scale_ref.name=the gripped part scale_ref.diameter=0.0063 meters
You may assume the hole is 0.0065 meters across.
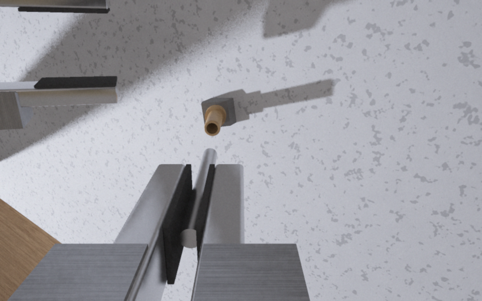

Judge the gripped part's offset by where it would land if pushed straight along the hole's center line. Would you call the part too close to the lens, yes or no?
Yes
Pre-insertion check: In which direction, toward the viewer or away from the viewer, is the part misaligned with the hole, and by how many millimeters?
Toward the viewer, 1.1 mm
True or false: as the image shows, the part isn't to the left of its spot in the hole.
True
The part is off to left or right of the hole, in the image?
Right
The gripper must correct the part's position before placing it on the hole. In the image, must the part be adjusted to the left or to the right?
To the left
